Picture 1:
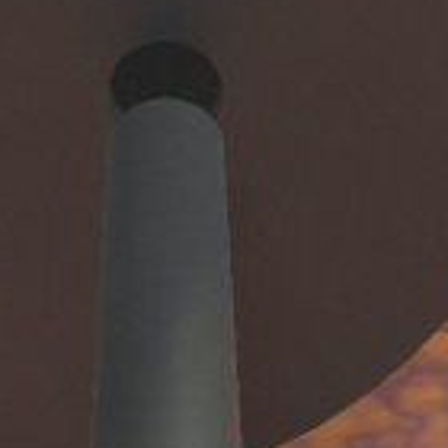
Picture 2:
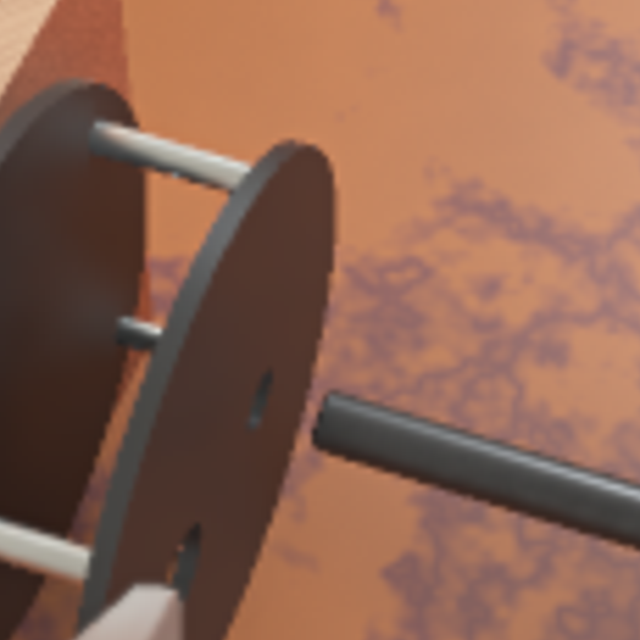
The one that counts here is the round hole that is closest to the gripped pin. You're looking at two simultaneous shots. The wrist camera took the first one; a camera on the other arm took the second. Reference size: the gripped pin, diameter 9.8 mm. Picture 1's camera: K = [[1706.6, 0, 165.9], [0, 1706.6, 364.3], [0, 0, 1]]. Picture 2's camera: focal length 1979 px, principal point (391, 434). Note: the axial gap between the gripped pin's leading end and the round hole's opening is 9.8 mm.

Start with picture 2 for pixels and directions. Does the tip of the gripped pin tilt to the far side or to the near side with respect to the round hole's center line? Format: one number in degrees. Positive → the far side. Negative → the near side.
0
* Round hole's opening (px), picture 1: (164, 94)
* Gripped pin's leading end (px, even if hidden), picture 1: (165, 146)
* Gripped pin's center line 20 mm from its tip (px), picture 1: (165, 274)
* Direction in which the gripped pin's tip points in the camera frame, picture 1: [0.00, -0.58, 0.81]
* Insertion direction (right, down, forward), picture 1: [0.00, -0.58, 0.81]
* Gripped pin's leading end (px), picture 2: (320, 418)
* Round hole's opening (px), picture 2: (260, 400)
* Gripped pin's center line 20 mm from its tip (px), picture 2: (445, 457)
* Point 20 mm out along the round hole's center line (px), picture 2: (383, 438)
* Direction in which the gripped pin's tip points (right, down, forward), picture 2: [-0.95, -0.29, 0.13]
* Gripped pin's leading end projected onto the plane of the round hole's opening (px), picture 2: (260, 400)
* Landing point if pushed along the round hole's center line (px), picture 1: (165, 94)
